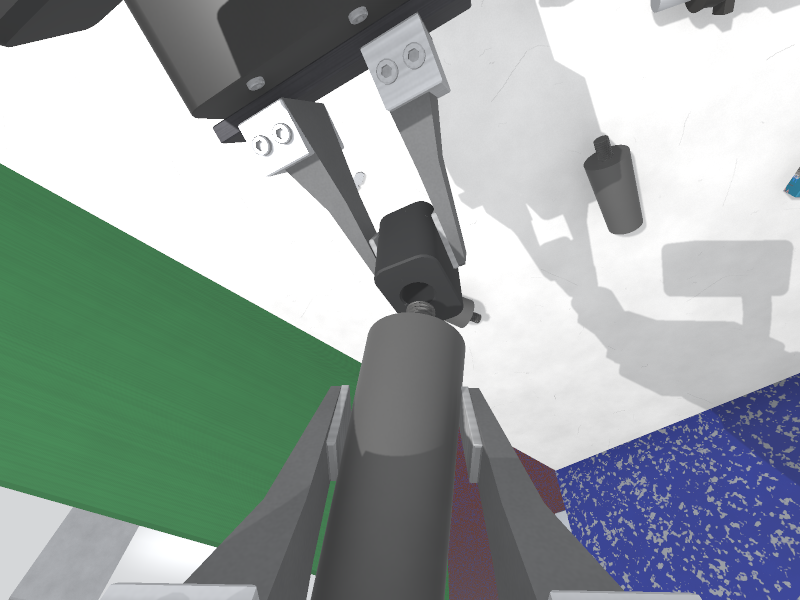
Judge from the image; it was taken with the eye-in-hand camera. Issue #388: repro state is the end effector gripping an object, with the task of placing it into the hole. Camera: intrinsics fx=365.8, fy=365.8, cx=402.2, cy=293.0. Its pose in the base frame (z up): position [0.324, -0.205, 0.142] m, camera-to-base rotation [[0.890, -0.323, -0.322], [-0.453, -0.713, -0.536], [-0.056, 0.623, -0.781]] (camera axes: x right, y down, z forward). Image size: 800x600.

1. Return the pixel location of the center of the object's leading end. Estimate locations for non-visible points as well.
x=421, y=310
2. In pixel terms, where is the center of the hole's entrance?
x=418, y=295
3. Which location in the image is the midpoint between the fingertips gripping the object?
x=404, y=401
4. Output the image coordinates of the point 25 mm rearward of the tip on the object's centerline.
x=411, y=374
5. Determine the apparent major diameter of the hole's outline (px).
33
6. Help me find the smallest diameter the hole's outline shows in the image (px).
24
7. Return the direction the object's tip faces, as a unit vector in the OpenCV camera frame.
[0.14, -0.70, 0.70]
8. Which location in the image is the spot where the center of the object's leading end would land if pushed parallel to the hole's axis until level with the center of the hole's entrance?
x=420, y=302
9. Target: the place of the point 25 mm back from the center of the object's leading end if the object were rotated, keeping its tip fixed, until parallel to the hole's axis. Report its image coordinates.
x=422, y=375
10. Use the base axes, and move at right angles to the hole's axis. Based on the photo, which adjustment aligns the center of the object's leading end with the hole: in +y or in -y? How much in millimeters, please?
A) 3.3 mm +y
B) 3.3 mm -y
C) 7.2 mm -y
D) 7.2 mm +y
A
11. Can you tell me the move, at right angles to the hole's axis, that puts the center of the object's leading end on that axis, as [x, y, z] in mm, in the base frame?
[0.5, 3.3, 0.4]
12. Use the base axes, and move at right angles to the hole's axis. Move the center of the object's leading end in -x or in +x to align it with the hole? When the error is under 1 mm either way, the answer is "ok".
ok
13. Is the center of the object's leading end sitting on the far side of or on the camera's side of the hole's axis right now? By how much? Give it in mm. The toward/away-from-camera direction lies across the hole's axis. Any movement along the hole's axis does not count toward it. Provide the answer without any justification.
3.2 mm to the far side
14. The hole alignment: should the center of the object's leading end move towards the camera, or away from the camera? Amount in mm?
3.2 mm towards
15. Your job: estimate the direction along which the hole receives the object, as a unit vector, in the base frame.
[0.01, 0.11, -0.99]
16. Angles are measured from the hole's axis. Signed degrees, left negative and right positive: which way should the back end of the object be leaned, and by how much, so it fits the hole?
+7.5°
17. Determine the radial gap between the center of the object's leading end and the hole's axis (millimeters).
3.3
